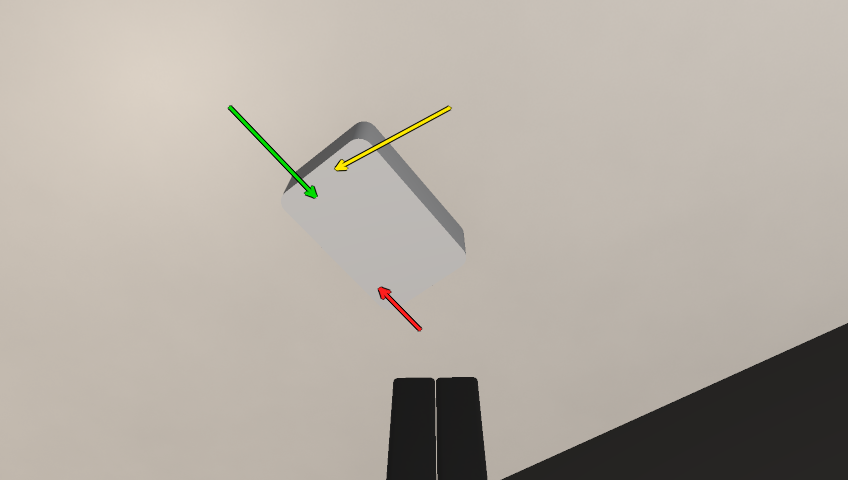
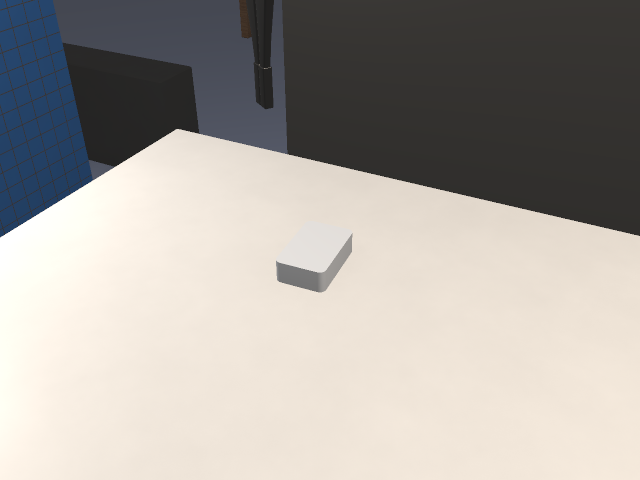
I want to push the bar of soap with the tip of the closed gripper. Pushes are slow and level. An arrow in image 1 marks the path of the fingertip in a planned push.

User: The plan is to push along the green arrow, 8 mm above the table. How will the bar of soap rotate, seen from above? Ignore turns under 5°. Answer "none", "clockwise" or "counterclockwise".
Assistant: counterclockwise
